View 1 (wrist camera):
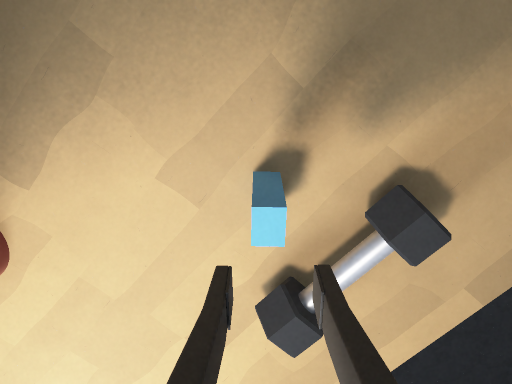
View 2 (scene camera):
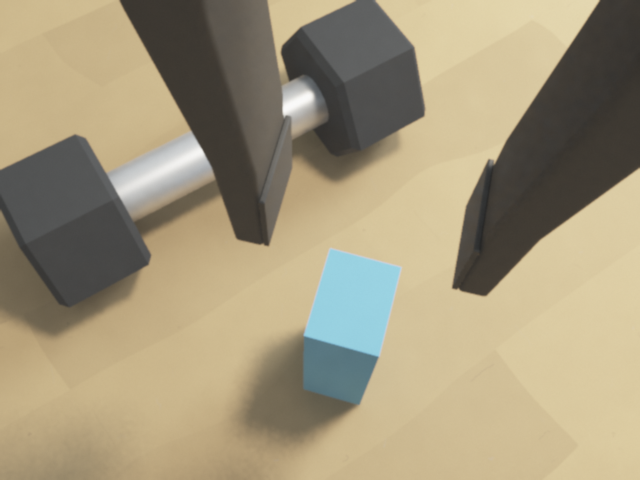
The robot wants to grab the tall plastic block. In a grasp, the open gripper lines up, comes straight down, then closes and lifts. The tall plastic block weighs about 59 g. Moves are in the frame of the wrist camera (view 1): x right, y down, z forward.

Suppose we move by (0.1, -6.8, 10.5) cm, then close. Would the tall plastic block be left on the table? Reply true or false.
true

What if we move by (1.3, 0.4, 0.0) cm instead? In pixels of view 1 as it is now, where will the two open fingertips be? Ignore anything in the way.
(258, 291) and (338, 291)

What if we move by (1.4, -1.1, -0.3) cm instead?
(261, 262) and (343, 262)

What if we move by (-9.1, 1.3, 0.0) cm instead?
(50, 309) and (130, 308)

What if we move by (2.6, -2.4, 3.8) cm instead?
(278, 227) and (344, 226)
